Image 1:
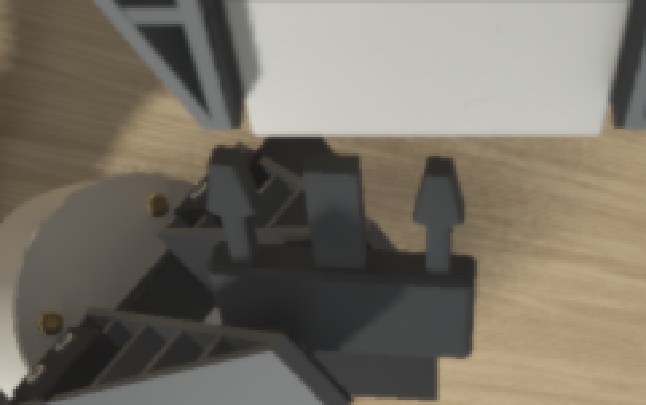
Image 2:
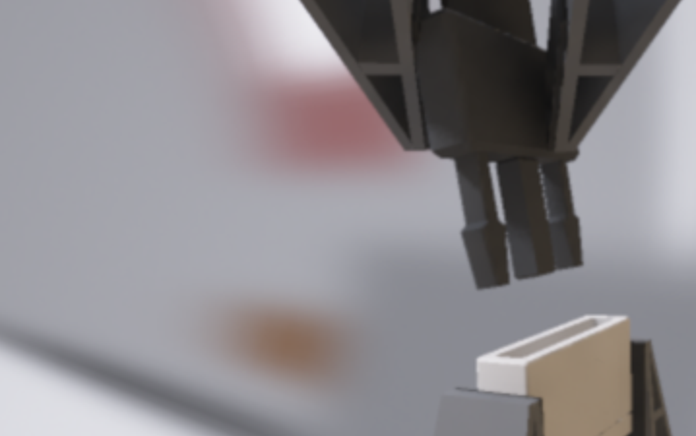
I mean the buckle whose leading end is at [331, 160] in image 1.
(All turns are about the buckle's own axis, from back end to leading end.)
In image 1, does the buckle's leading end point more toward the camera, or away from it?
toward
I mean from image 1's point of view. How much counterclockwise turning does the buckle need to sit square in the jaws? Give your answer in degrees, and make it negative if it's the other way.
-29
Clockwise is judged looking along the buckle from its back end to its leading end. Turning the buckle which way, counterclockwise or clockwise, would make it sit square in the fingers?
counterclockwise
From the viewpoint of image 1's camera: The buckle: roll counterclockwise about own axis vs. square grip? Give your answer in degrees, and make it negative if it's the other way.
29
